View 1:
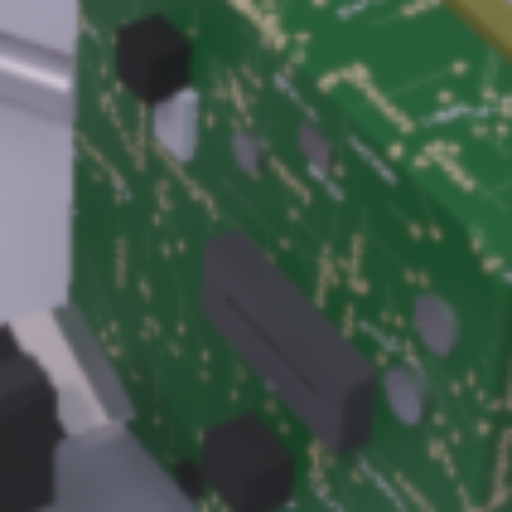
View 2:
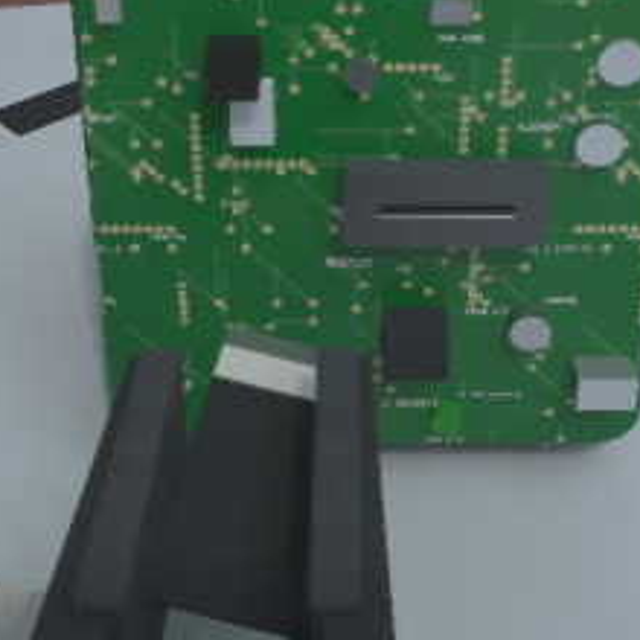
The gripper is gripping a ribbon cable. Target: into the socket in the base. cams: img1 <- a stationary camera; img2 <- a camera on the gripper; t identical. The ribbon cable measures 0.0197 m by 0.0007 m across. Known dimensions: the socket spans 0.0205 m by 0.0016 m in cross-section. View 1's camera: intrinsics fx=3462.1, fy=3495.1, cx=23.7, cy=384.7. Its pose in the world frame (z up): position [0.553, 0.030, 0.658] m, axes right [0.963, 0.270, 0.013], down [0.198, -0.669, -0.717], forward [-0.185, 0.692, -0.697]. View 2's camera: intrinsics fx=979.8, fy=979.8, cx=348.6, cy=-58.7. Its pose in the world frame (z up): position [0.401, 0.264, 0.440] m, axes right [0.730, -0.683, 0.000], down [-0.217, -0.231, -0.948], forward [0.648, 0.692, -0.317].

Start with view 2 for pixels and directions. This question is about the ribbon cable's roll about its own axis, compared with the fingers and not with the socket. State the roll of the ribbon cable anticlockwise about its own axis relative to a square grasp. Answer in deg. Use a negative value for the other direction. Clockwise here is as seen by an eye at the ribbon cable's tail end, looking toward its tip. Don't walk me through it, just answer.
-12
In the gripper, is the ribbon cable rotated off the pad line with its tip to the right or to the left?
Right
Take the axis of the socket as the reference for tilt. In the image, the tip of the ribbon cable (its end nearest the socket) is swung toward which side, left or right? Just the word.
right
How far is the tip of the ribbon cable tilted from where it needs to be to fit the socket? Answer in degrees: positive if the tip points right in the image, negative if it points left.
+7°
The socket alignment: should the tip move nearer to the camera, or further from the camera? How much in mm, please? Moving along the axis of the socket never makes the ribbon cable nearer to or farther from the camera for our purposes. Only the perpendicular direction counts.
Nearer, 15.7 mm
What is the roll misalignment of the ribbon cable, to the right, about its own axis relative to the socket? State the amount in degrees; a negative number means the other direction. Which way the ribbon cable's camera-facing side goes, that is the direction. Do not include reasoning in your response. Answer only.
12
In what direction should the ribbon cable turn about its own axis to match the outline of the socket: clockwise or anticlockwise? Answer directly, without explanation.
Anticlockwise
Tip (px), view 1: (105, 358)
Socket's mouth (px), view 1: (270, 347)
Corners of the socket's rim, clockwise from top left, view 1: (226, 295), (316, 392), (315, 401), (225, 304)
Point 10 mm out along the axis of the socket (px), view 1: (205, 375)
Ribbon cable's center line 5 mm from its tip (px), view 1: (71, 369)
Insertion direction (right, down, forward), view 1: [0.86, -0.35, 0.38]
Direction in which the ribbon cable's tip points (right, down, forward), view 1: [0.91, -0.28, 0.31]
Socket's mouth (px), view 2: (446, 211)
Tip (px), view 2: (292, 343)
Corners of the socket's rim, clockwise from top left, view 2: (379, 206), (513, 206), (512, 215), (379, 215)
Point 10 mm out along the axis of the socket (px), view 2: (452, 251)
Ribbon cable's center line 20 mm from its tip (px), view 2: (267, 450)
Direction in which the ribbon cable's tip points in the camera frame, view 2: [0.11, -0.32, 0.94]
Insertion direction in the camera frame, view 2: [0.00, -0.32, 0.95]
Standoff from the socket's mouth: 9.7 mm
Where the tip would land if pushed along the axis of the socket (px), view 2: (296, 300)
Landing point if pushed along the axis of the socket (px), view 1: (166, 333)
